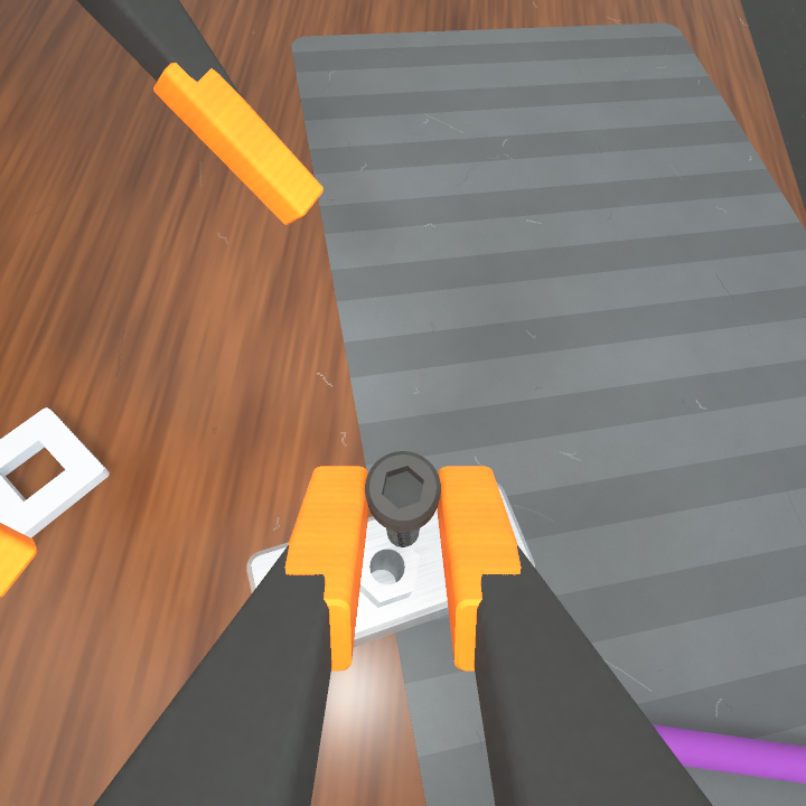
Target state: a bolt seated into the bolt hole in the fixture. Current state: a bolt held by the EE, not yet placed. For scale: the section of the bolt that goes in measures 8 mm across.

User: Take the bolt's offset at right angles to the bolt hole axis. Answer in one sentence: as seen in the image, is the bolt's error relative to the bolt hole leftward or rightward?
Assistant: Its error is rightward.
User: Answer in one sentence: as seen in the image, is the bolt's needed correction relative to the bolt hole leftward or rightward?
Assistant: Its needed correction is leftward.
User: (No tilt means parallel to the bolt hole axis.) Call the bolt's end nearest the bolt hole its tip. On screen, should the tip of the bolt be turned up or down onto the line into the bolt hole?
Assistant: down
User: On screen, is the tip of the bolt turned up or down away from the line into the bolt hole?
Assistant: up
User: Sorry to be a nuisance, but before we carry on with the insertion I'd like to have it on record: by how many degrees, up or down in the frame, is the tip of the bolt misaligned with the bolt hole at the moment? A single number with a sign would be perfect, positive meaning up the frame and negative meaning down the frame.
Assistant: +5°
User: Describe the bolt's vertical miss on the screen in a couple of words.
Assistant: Too far up
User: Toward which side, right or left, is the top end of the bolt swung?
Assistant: left
